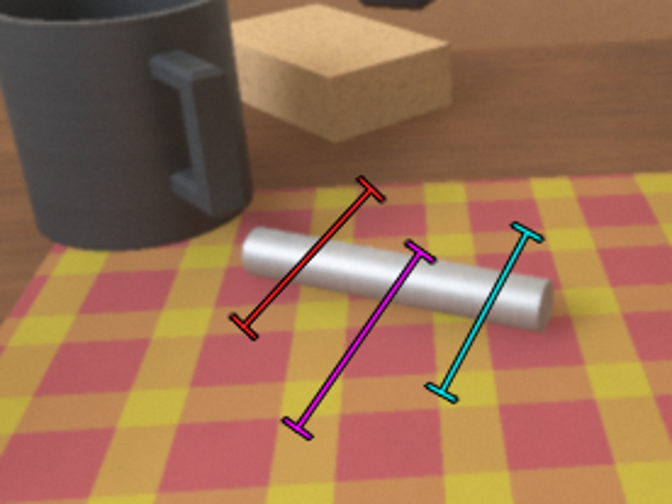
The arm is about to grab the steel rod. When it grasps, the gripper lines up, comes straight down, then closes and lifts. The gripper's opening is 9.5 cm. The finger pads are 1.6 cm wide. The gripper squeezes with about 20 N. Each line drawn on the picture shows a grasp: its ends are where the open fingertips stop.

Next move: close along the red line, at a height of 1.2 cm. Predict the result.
It slips out of the fingers as they lift.
